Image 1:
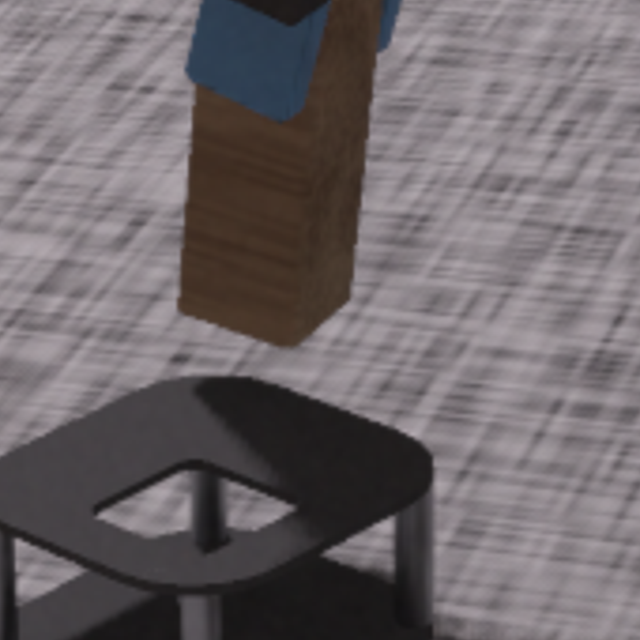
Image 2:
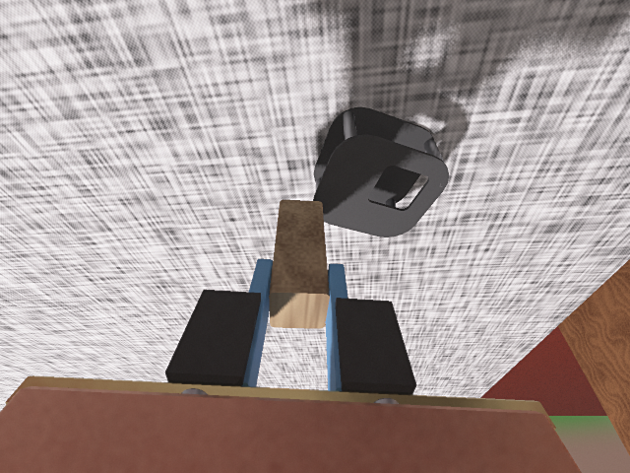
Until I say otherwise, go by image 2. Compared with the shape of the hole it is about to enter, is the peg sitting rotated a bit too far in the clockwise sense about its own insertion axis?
No

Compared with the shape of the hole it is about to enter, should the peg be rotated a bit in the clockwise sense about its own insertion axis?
Yes

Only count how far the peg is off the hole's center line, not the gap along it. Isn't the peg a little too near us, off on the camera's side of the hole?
No

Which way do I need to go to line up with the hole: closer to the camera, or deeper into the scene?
Closer to the camera.

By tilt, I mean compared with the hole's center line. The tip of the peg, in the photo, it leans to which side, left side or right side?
left

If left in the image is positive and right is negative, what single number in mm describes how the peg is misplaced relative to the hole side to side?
+41.4 mm

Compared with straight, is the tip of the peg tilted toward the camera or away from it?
The tip is tilted 7° away from the camera.
